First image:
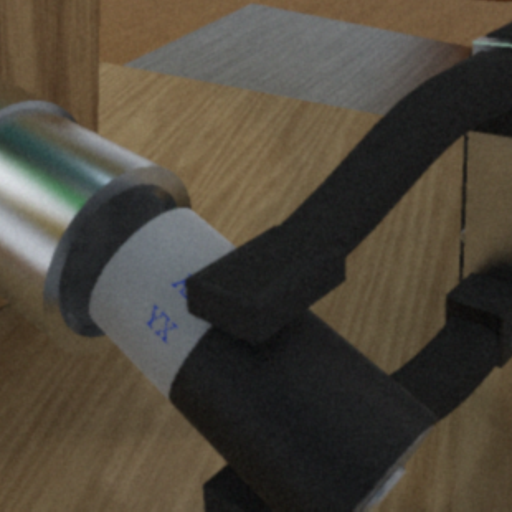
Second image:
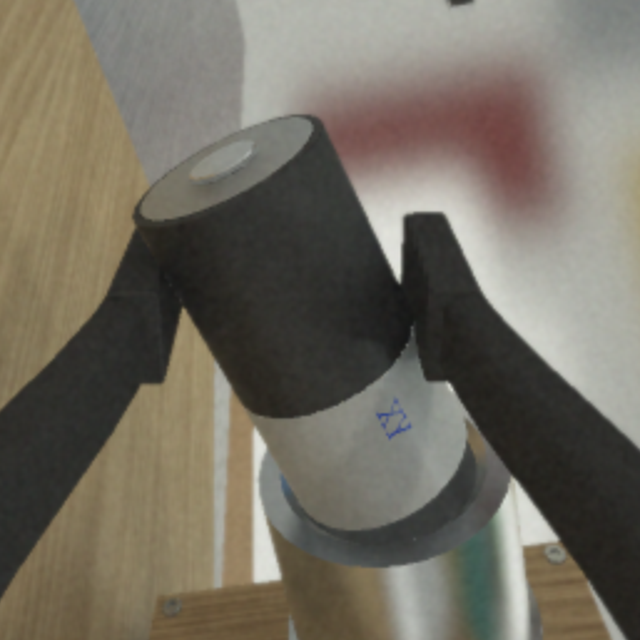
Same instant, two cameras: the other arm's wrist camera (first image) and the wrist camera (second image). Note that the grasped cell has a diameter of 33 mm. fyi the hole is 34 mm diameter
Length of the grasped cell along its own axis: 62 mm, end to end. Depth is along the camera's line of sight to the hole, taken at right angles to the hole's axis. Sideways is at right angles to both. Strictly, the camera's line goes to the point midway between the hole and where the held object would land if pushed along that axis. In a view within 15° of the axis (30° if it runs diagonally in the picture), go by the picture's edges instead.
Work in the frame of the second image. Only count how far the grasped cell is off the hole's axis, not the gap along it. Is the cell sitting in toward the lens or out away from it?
in
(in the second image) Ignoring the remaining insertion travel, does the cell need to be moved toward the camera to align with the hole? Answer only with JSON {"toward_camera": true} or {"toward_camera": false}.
{"toward_camera": false}
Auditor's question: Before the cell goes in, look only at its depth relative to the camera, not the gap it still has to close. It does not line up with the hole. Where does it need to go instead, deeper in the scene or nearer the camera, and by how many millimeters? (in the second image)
Deeper in the scene, 2.6 mm
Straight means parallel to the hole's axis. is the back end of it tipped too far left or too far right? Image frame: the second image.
left
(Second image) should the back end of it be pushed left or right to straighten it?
right
